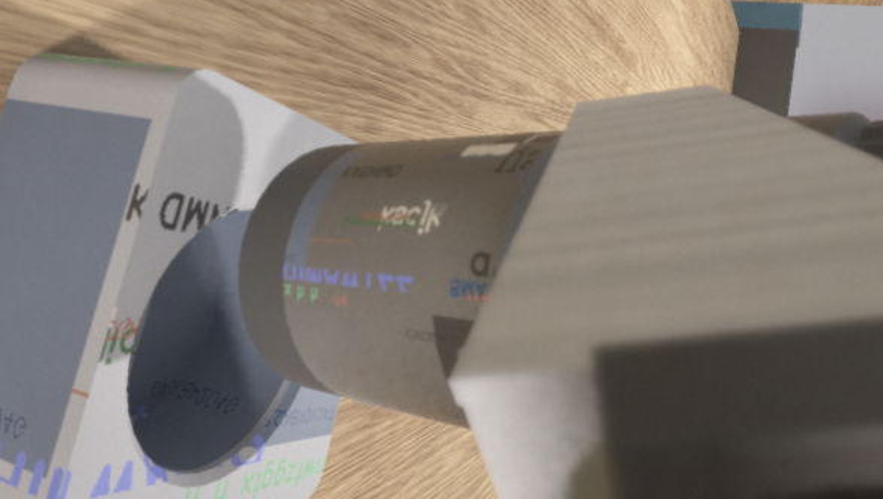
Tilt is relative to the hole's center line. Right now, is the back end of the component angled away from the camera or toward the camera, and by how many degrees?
Toward the camera, 18 degrees
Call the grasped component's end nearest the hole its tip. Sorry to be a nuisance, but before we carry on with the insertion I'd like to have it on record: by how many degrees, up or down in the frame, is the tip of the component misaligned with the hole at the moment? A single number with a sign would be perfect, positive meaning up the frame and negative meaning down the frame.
-3°
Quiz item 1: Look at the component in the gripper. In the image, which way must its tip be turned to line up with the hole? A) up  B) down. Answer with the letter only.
A
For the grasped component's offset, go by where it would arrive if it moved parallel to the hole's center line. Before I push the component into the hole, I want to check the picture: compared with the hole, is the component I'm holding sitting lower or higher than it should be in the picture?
higher
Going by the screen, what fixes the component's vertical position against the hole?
Bring it lower
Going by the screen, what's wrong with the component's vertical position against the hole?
It's high
